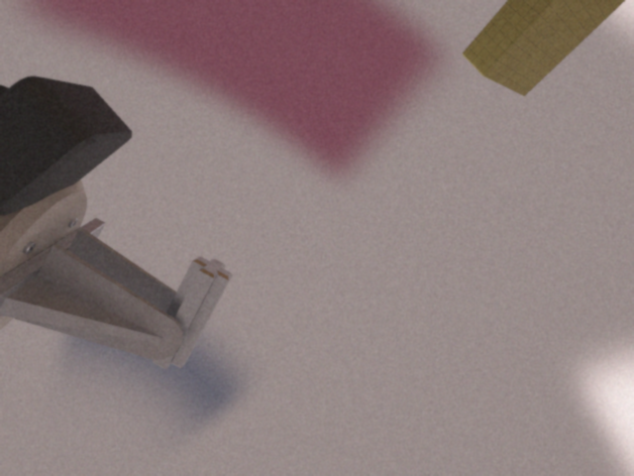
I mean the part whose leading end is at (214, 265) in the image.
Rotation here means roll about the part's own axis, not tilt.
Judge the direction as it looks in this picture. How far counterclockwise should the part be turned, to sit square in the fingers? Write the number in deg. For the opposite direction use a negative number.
+11.0
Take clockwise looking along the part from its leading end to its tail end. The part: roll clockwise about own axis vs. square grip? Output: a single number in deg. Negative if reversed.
+11.0
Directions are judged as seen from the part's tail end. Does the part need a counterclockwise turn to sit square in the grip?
no
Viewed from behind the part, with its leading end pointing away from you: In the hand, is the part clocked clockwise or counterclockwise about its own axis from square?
counterclockwise
